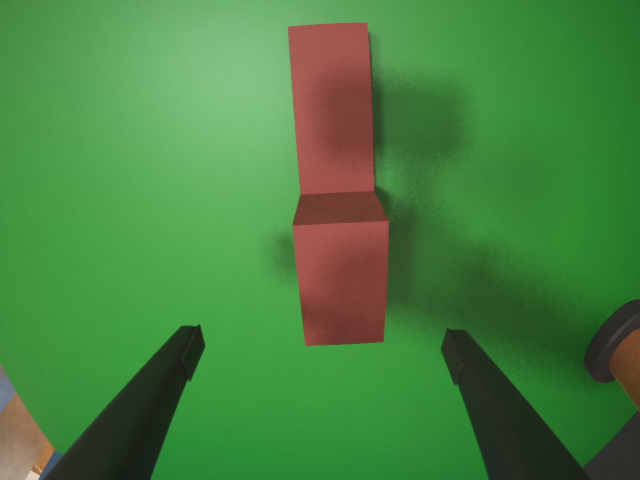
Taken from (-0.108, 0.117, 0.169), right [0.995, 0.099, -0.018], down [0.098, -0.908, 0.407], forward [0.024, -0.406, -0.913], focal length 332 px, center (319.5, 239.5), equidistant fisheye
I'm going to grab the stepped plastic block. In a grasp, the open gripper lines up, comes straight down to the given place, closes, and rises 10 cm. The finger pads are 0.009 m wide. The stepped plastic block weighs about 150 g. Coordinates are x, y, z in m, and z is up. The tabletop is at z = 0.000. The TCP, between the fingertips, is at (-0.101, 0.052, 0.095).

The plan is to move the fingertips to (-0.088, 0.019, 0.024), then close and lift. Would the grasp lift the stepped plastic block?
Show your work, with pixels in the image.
Open fingertips: (273, 299) and (410, 300)
Their height above the table: 0.024 m
Way in: clear.
The fingers overlap it by 0.033 m from their tips.
Width at the pads: 0.034 m
Once gripped, the pads press on it head-on.
Weight: about 150 g
Center of mass: (338, 214), 0.048 m horizontally from the middle of where it's gripped
The pads can hold that.
Answer: Yes.

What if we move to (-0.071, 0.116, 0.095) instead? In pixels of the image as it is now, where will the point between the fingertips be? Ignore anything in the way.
(482, 130)

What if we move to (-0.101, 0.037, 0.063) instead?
(321, 315)

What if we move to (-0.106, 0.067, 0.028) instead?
(317, 214)

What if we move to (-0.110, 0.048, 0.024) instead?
(306, 246)

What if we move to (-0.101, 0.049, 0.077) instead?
(322, 312)

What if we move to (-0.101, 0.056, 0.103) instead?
(324, 350)

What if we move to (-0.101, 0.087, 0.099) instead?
(338, 238)

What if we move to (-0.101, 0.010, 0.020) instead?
(316, 308)
